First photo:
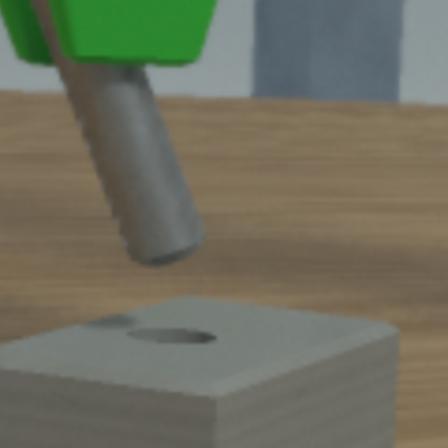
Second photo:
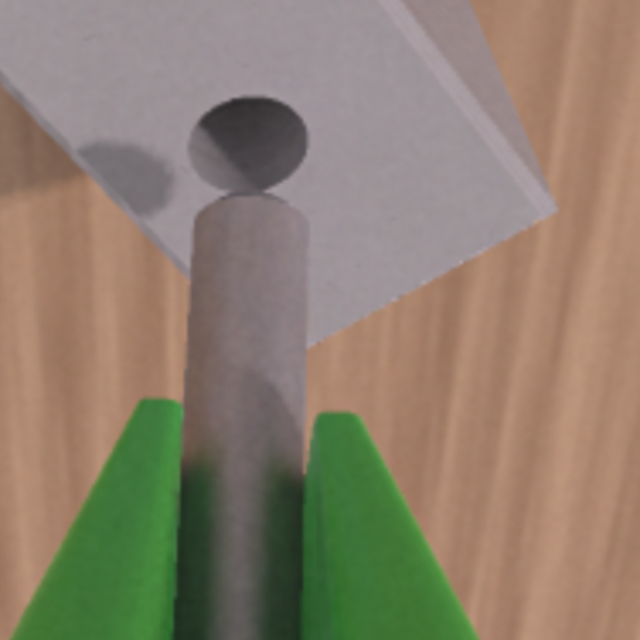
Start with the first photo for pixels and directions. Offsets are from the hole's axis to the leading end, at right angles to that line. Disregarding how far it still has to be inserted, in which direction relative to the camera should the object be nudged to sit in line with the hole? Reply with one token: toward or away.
toward
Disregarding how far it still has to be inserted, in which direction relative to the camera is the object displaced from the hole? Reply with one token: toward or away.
away
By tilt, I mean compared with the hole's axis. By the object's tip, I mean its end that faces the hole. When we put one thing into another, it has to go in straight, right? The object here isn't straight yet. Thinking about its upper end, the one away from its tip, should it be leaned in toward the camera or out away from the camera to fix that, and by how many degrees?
Out away from the camera, 3 degrees.
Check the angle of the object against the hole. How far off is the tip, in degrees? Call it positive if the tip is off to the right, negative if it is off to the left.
+21°
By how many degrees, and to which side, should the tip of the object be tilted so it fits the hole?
21° to the left
